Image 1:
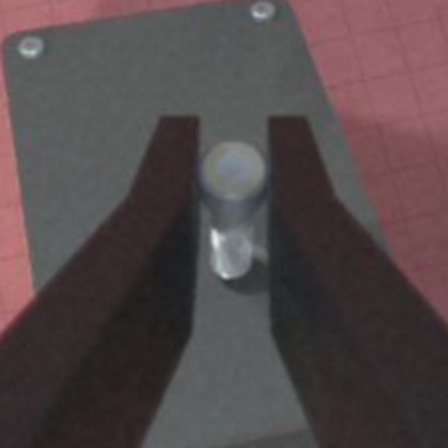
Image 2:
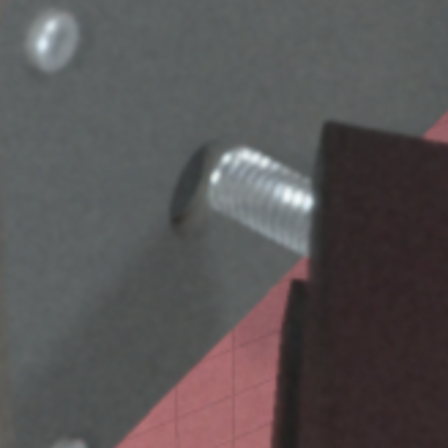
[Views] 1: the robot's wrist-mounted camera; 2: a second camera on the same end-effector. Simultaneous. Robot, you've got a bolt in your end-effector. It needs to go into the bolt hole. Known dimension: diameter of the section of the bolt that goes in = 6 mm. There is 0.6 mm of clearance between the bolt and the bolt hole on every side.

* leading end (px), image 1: (230, 260)
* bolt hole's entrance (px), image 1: (248, 269)
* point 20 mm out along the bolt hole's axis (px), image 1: (249, 179)
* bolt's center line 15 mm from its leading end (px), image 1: (232, 203)
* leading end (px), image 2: (229, 177)
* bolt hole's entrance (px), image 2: (199, 188)
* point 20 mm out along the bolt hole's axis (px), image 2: (401, 273)
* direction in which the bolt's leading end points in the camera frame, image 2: [-0.83, -0.42, 0.36]
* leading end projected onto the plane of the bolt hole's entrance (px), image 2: (199, 164)
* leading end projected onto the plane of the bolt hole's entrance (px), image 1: (230, 273)
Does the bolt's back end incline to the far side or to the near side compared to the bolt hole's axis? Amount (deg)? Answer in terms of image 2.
6° to the near side
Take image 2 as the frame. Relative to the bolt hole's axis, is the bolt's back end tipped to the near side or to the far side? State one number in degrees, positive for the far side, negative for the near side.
-6
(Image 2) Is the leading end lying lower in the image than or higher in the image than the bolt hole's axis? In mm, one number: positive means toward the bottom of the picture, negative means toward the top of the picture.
-1.9
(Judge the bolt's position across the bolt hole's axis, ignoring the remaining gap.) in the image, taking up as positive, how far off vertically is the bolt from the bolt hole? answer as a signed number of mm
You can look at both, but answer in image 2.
+1.9 mm
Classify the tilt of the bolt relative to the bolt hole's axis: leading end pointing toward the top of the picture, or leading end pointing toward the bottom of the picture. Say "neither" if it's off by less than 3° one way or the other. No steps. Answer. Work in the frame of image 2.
up
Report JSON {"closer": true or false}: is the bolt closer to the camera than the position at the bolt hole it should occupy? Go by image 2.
{"closer": true}
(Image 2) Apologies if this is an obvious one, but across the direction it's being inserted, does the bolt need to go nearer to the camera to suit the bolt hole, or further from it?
further
